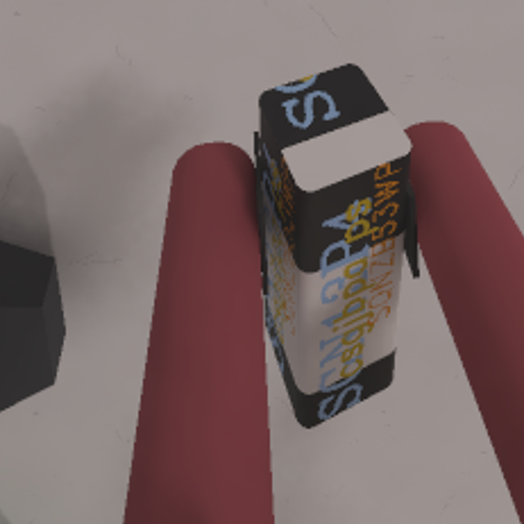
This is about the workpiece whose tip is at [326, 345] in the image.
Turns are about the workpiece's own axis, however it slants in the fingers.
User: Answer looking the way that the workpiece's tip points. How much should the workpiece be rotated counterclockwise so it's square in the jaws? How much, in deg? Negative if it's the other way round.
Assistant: -17
